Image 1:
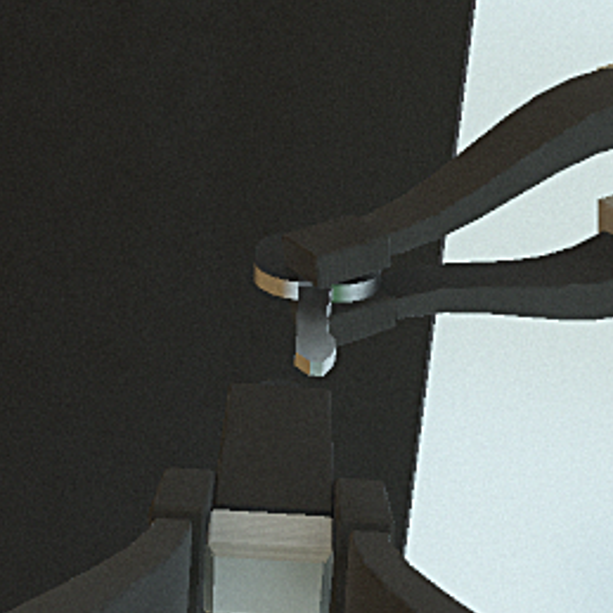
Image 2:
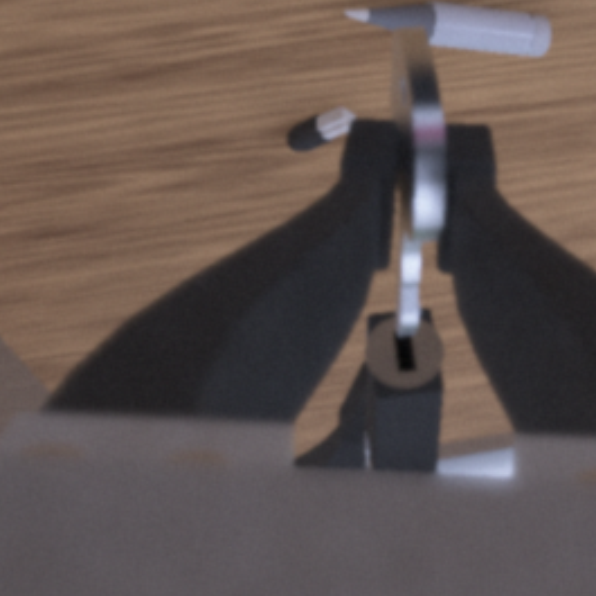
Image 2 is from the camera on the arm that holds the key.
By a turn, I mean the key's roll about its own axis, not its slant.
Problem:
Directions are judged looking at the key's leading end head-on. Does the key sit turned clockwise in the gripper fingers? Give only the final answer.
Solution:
Yes
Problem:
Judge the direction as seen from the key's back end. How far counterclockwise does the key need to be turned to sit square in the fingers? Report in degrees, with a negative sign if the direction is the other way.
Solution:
-10
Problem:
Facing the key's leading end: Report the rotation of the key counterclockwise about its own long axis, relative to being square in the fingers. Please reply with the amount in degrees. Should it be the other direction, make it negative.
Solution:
-10
